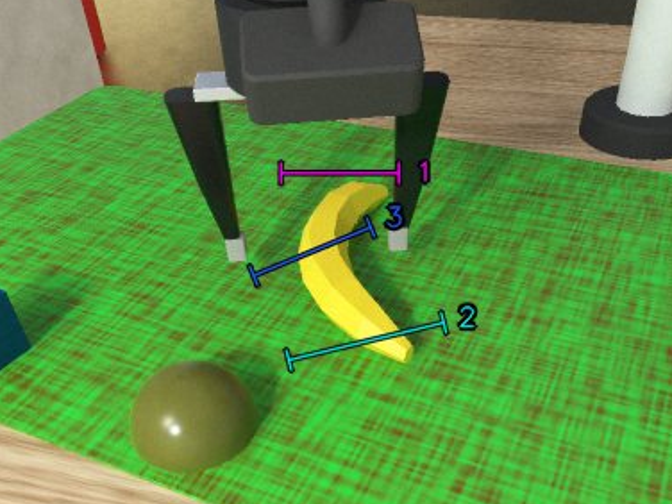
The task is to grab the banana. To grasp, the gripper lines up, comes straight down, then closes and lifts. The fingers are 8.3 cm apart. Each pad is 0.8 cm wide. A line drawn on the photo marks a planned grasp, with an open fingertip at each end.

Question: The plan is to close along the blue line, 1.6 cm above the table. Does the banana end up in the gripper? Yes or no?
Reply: No
